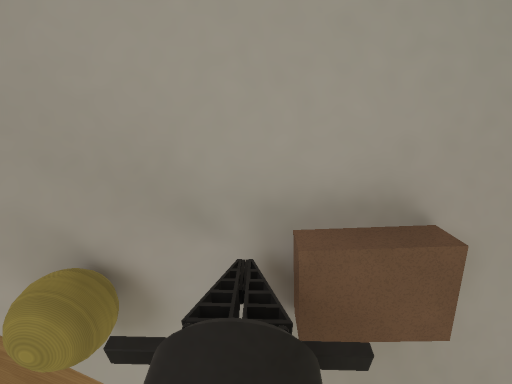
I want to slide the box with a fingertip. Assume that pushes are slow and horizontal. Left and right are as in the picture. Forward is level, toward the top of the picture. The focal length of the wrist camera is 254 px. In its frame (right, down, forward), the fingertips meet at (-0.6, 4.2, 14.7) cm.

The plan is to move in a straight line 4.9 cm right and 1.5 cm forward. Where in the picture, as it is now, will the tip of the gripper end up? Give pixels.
(333, 244)

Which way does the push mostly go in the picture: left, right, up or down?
right

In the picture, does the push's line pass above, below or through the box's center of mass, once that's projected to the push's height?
Above it

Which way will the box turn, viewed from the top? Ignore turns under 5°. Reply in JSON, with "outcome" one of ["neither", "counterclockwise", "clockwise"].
{"outcome": "clockwise"}
